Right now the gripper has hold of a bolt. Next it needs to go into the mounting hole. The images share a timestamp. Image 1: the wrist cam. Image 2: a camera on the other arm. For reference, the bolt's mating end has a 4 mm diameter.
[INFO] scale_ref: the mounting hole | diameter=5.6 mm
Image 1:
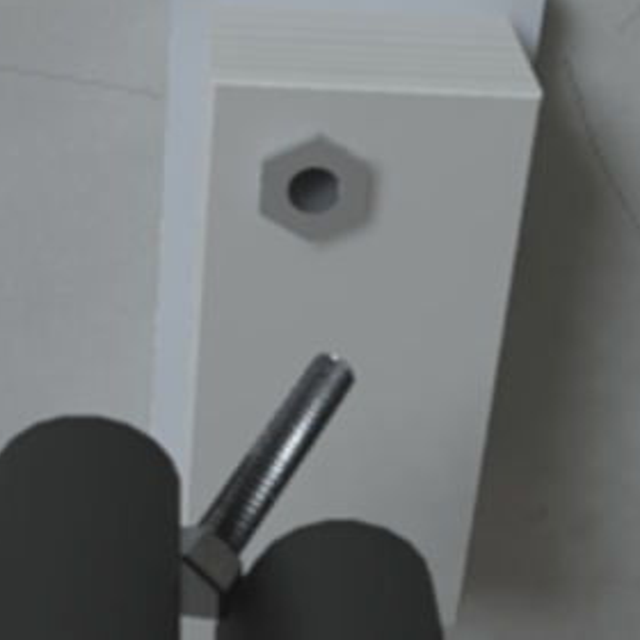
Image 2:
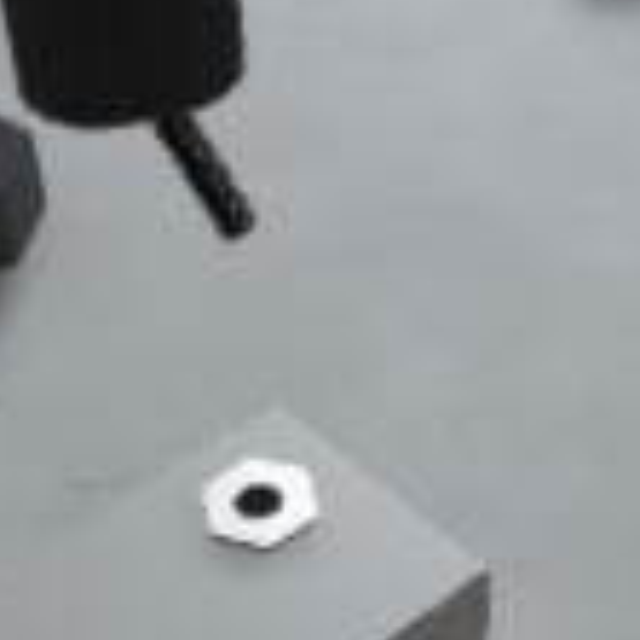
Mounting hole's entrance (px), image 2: (259, 501)
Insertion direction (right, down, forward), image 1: [0.00, -0.41, 0.91]
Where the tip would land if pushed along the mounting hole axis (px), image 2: (267, 486)
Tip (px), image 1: (334, 370)
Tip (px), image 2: (242, 231)
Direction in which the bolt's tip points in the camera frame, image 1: [0.51, -0.49, 0.70]
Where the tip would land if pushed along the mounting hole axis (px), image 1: (306, 173)
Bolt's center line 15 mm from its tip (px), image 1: (245, 500)
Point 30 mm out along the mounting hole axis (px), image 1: (341, 373)
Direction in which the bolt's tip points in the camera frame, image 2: [0.49, 0.79, 0.37]
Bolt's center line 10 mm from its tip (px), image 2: (182, 136)
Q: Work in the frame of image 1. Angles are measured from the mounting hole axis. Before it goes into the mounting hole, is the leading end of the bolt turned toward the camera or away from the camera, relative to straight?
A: toward
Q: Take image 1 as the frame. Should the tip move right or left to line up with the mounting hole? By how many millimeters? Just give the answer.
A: 0.6 mm right
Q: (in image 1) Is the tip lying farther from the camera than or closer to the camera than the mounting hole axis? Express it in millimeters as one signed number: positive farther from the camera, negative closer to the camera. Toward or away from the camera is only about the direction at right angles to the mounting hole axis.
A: -2.1
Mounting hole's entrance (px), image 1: (314, 190)
